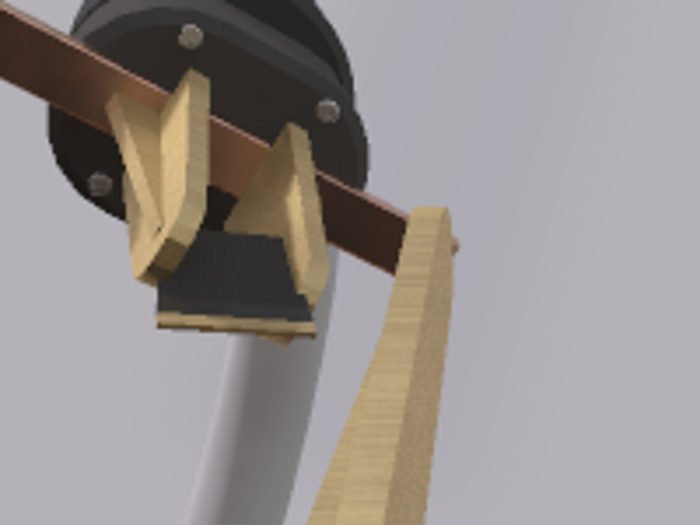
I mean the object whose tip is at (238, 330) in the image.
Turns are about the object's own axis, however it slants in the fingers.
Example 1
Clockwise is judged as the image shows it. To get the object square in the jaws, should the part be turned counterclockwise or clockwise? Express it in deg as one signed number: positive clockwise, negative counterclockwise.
+22

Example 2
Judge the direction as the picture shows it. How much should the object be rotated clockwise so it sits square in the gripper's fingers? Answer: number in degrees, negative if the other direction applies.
+22

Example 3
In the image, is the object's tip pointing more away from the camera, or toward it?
Toward
